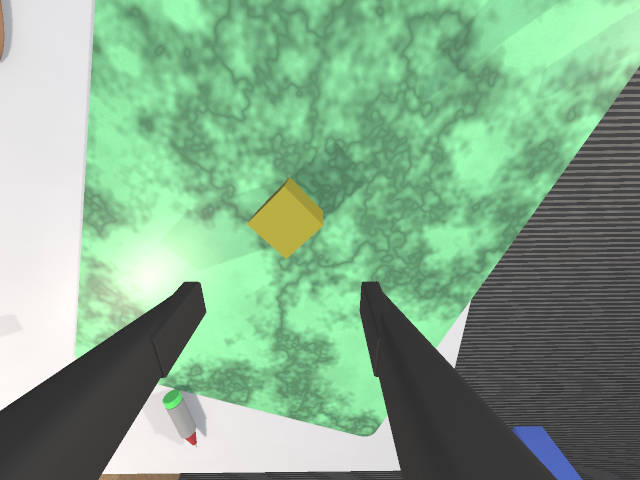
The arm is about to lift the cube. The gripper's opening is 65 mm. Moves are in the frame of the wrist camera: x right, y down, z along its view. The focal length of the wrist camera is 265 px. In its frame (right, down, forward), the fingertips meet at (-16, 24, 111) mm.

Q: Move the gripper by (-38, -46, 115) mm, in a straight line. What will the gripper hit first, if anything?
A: The cube
